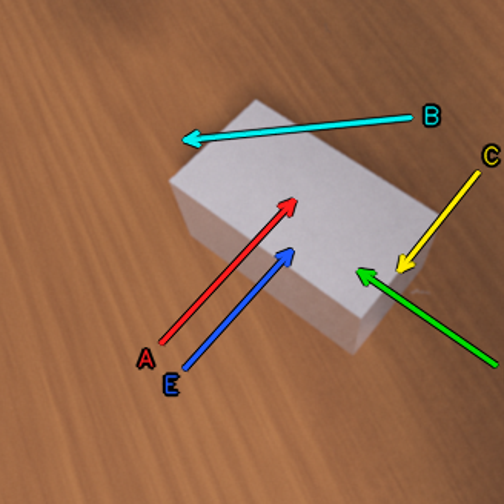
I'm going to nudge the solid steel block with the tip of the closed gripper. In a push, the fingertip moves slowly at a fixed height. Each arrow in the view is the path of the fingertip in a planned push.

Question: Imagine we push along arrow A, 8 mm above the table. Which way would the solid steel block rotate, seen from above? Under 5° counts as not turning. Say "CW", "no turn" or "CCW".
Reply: CW
